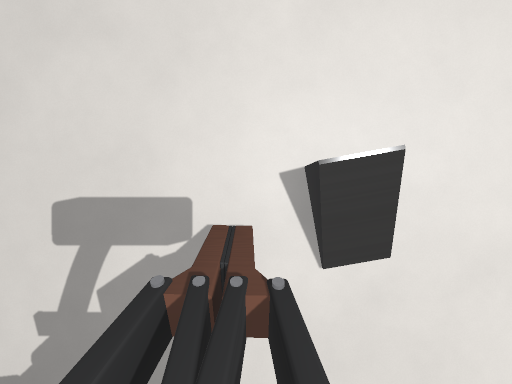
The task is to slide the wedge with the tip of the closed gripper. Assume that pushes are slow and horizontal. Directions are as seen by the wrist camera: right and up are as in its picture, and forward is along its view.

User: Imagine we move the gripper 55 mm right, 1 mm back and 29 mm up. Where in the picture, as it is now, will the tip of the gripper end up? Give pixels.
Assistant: (329, 191)

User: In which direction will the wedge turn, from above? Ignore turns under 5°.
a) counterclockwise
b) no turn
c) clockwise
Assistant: c

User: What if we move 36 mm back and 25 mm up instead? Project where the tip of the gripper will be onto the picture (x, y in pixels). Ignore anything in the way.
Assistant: (223, 202)

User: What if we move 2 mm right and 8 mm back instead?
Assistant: (235, 245)

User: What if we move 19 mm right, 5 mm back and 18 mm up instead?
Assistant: (265, 211)

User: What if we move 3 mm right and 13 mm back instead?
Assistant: (235, 247)

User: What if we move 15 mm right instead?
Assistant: (259, 241)
